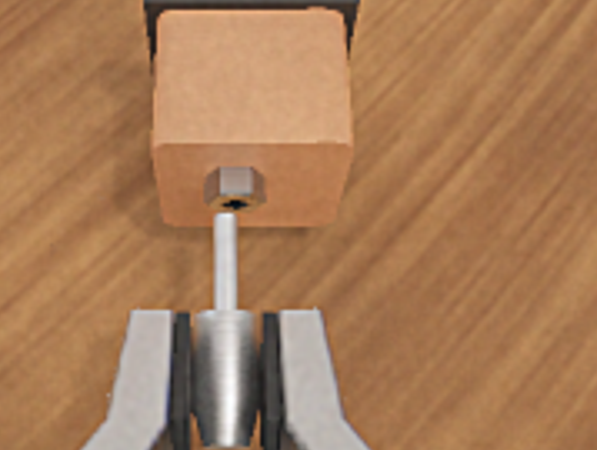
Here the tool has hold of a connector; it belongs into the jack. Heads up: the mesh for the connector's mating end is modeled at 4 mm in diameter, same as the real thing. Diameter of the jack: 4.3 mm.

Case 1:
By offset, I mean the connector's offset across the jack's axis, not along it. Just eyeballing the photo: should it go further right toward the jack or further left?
It should go further right.
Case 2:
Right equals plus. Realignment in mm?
1 mm
